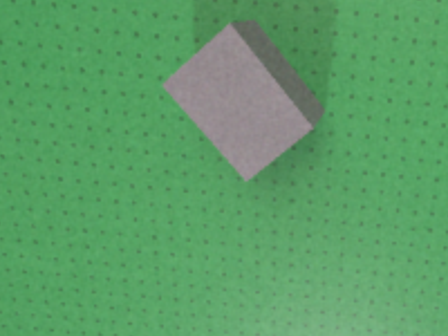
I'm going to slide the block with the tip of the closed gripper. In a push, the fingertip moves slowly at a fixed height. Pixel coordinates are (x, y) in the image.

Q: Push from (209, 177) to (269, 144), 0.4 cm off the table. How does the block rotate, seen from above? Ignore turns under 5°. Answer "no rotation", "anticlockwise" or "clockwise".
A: anticlockwise
